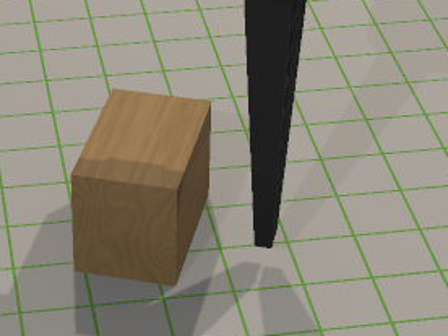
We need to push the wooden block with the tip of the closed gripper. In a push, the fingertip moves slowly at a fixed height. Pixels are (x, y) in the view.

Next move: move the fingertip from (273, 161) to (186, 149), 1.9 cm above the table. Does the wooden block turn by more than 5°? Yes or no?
Yes
